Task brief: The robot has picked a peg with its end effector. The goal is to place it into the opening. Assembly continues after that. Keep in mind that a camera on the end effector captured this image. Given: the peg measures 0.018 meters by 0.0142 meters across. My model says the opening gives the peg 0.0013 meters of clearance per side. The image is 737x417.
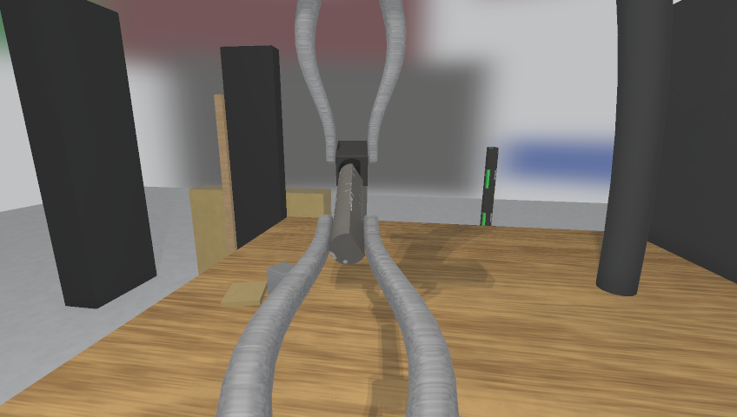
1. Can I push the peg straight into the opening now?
Not yet. Twist the peg 29.9 degrees clockwise, as seen from its tail end. Then push it straight in.
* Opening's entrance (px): [351, 171]
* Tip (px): [351, 175]
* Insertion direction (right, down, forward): [-0.03, -0.47, 0.88]
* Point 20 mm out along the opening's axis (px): [351, 182]
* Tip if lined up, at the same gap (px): [351, 175]
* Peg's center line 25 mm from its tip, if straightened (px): [350, 189]
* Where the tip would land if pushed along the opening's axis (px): [351, 171]
